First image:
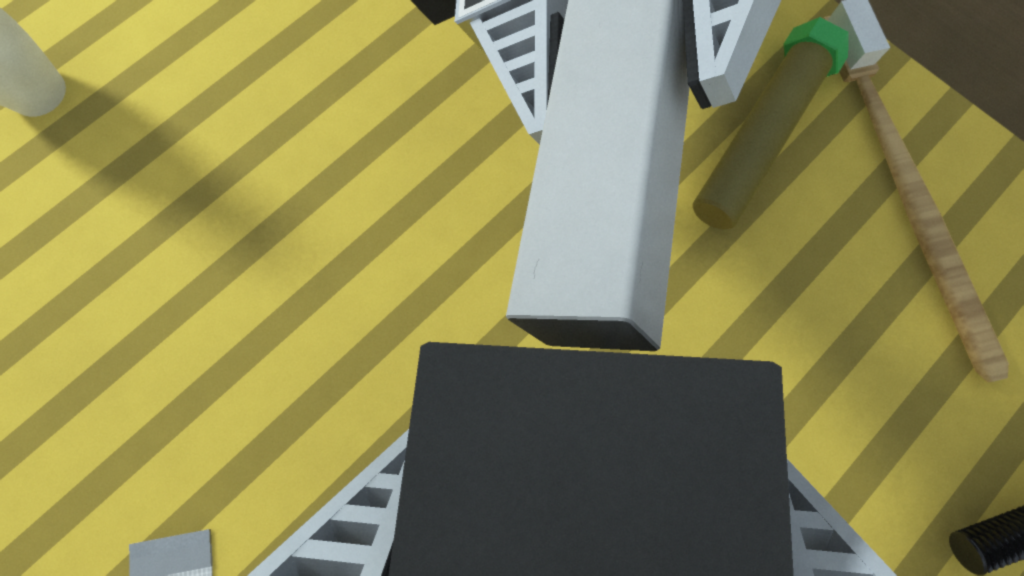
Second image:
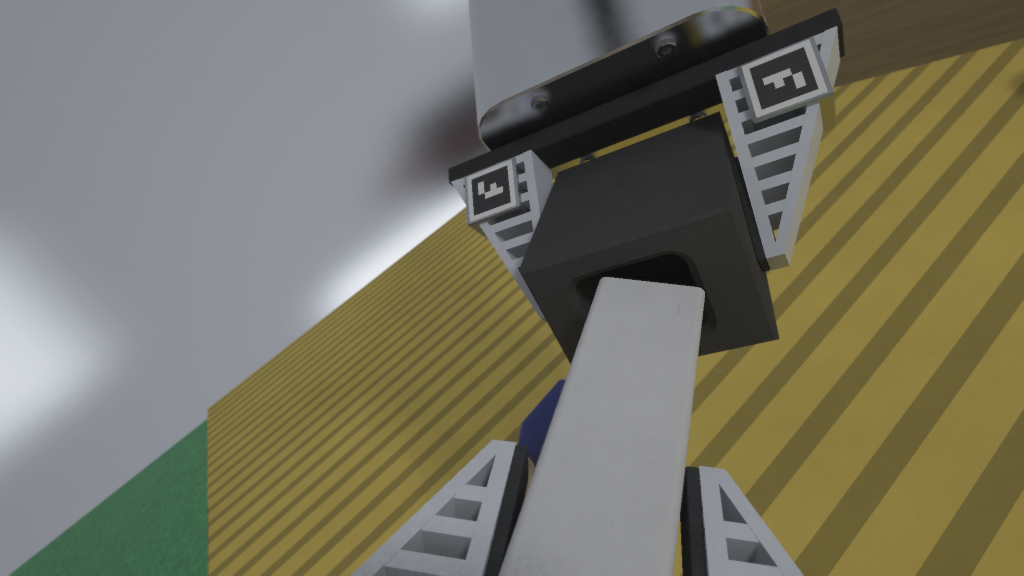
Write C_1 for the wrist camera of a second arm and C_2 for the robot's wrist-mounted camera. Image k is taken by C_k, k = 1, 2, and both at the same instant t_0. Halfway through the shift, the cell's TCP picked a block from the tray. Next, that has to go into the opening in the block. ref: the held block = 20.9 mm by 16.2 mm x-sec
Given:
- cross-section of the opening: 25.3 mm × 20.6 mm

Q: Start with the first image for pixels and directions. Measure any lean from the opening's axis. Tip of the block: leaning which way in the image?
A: Left
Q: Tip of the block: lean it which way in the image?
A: Right
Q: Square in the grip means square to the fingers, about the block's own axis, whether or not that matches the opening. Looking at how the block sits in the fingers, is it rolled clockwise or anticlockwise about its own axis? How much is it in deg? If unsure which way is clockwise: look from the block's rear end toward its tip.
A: Anticlockwise, 3°
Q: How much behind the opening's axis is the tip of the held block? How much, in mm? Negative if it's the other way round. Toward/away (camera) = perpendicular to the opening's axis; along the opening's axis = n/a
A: -2.4
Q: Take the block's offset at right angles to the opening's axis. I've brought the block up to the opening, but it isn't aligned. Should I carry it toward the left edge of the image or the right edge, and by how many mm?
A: The right edge, 3.3 mm
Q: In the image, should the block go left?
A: No
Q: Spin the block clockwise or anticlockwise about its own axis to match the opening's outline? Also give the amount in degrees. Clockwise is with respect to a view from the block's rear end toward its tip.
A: Anticlockwise, 23°
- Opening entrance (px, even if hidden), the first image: (602, 376)
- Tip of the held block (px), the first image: (583, 335)
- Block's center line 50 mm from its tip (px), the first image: (623, 75)
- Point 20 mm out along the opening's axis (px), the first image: (606, 258)
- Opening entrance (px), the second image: (640, 308)
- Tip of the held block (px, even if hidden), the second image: (649, 312)
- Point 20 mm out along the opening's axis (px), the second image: (634, 368)
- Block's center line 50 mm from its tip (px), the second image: (602, 522)
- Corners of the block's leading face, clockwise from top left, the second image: (601, 276), (703, 288), (696, 346), (601, 333)
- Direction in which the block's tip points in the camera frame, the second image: [0.31, -0.59, 0.75]
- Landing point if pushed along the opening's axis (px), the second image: (650, 296)
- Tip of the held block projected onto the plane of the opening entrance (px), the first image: (581, 371)
